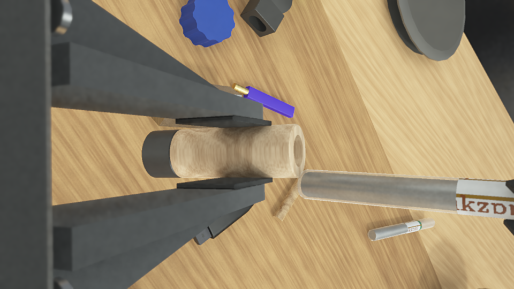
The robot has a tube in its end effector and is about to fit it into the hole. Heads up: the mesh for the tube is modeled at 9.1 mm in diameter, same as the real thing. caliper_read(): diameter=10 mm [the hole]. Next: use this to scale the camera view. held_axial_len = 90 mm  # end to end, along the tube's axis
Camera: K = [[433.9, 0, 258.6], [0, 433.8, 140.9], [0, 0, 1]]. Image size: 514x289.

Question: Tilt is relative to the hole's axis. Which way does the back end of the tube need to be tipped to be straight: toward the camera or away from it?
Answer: The back end needs to be tipped away from the camera.
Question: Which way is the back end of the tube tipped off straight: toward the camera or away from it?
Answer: The back end is tipped toward the camera.
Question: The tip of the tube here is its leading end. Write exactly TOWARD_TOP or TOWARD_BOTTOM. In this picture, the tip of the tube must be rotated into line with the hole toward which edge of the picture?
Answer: TOWARD_BOTTOM
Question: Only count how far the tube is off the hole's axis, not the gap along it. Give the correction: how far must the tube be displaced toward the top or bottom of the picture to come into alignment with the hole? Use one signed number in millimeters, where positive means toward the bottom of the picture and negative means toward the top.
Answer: -10 mm
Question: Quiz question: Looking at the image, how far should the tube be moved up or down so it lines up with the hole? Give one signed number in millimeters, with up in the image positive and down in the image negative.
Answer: +10 mm
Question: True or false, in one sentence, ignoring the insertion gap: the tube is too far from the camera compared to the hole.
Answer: True, it is too far from the camera.
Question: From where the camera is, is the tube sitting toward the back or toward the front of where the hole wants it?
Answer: back
